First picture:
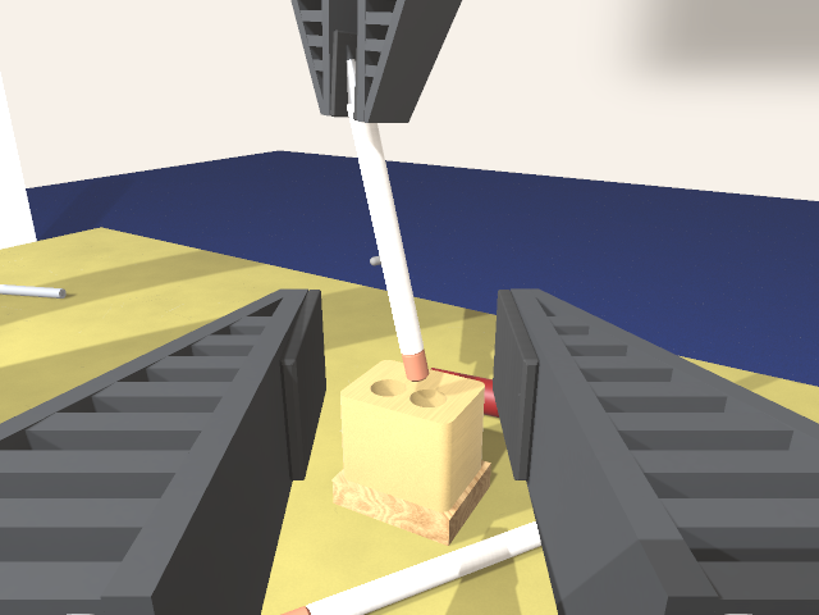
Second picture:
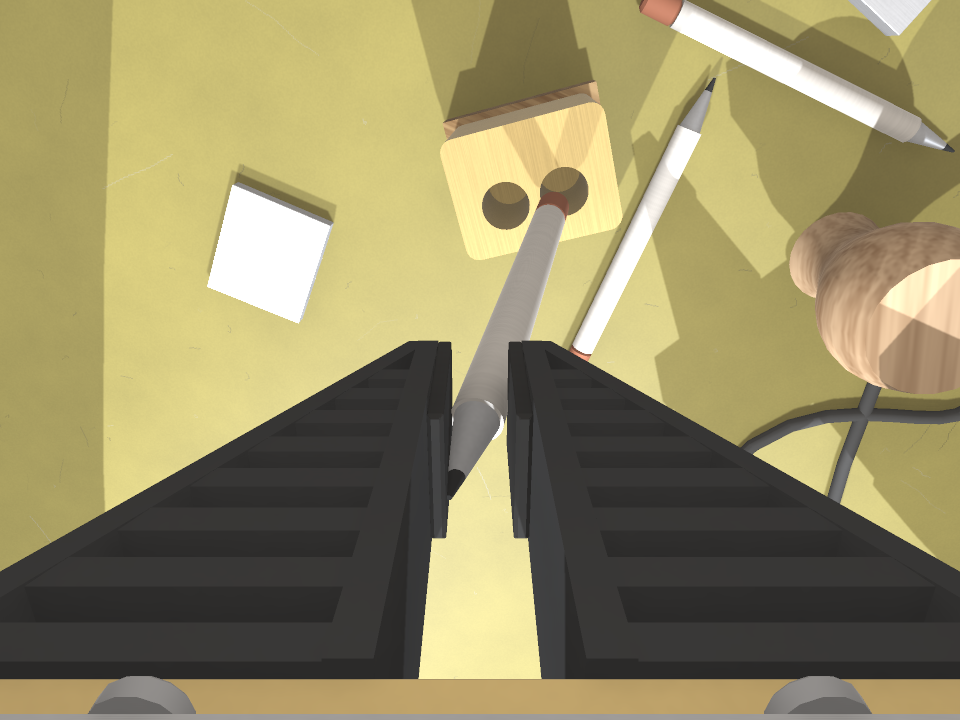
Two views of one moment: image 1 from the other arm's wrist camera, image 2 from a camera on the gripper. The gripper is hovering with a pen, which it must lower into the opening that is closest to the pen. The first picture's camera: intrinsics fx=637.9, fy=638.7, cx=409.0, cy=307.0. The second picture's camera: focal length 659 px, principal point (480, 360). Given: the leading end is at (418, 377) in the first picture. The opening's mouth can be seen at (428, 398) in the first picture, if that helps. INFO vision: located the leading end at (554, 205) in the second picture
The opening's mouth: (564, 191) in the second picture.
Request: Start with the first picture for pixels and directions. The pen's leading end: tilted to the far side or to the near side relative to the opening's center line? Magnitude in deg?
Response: 0 deg

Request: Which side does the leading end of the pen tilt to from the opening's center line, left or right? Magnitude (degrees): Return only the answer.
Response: Right, 11 deg

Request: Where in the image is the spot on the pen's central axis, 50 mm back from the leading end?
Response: (389, 244)

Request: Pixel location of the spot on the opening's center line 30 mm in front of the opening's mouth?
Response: (429, 321)

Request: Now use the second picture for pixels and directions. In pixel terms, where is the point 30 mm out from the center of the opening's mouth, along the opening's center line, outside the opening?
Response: (570, 216)

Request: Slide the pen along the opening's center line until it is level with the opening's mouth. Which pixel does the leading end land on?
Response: (553, 199)

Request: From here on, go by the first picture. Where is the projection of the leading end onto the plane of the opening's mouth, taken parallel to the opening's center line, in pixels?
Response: (418, 397)
